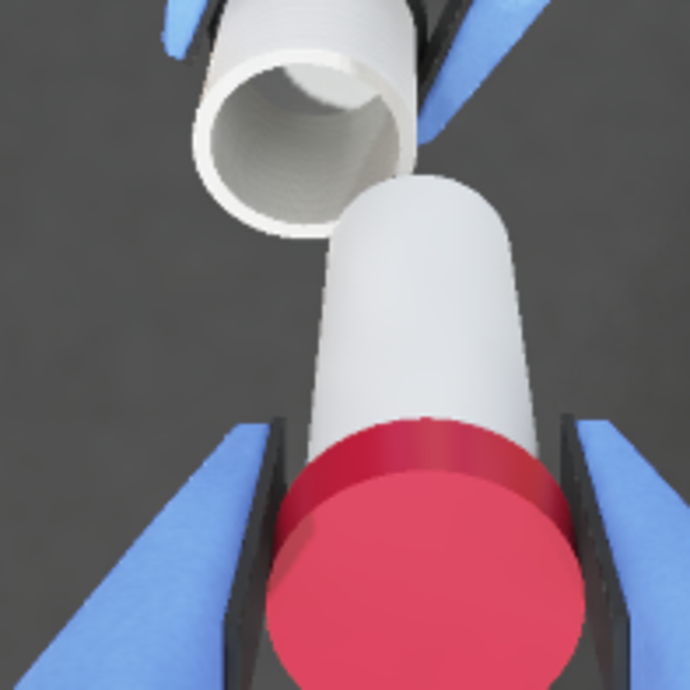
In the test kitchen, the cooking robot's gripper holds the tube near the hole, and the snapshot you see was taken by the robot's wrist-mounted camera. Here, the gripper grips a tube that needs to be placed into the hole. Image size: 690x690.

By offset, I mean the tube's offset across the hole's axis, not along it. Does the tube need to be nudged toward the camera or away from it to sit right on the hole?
Toward it

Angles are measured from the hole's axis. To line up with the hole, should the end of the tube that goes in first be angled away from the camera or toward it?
toward

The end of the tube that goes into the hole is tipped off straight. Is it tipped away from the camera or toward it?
away

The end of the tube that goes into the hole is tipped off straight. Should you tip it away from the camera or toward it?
toward

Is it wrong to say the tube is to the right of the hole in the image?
No

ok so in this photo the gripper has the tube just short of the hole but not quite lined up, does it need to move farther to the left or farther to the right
farther to the left

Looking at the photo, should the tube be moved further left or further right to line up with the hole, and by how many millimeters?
Further left, 13.1 mm
